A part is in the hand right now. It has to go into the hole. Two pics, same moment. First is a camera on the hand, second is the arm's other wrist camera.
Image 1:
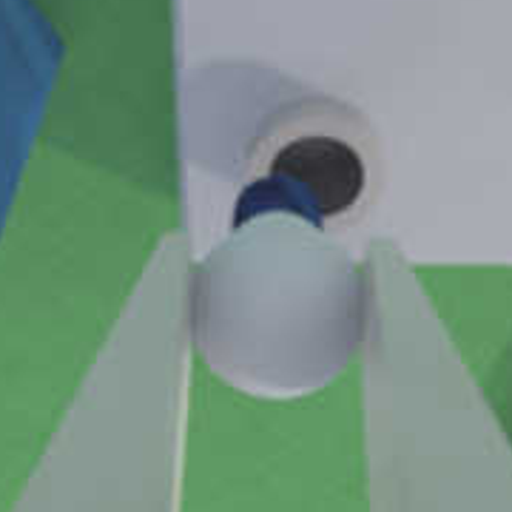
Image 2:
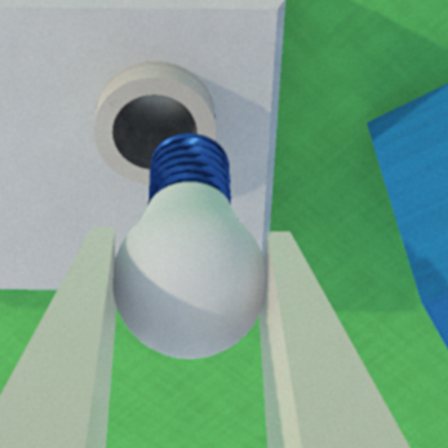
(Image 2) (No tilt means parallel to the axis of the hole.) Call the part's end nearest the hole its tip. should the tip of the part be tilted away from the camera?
yes
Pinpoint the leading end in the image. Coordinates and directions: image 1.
(277, 214)
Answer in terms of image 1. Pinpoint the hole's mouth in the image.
(316, 177)
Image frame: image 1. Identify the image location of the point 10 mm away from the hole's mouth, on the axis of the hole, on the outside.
(318, 217)
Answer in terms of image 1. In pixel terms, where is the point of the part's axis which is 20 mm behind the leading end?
(277, 287)
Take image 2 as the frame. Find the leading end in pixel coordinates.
(189, 163)
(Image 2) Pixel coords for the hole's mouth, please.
(154, 133)
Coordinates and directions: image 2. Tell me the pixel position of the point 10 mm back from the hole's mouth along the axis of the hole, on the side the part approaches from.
(152, 165)
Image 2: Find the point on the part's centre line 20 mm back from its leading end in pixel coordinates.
(189, 255)
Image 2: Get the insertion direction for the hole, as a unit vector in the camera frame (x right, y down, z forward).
[0.01, -0.57, 0.82]
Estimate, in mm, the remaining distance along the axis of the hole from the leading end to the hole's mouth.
9.3 mm
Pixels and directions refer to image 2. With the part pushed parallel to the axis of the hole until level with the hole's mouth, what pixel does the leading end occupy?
(189, 133)
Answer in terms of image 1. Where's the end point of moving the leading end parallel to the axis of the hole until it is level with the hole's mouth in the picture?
(277, 177)
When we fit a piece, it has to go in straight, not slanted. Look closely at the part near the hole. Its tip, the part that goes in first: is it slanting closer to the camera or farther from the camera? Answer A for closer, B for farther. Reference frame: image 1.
B
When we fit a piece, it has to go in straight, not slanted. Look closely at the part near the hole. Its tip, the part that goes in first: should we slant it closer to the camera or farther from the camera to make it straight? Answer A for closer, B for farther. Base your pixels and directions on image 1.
A
